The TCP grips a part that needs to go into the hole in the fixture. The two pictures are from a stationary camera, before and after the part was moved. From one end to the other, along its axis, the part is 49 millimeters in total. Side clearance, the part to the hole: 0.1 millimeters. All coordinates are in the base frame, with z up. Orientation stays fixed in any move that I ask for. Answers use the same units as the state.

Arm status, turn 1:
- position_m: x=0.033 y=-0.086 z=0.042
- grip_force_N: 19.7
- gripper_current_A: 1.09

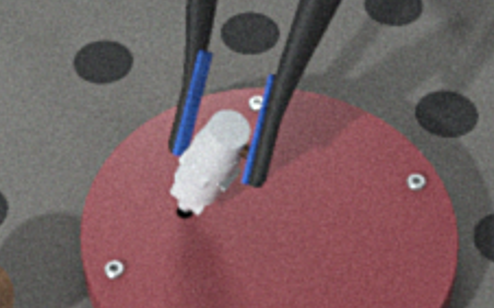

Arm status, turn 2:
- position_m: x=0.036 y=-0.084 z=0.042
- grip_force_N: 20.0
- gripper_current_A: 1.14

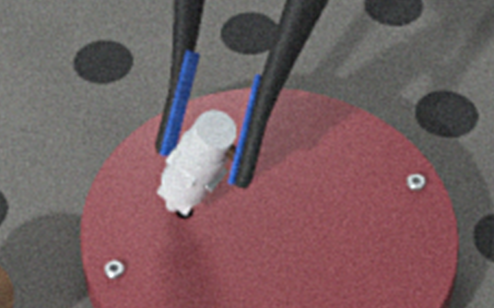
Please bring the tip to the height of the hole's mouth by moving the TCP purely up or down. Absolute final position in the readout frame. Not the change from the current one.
x=0.036 y=-0.084 z=0.040
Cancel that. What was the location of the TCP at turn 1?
x=0.033 y=-0.086 z=0.042
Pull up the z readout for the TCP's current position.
0.042
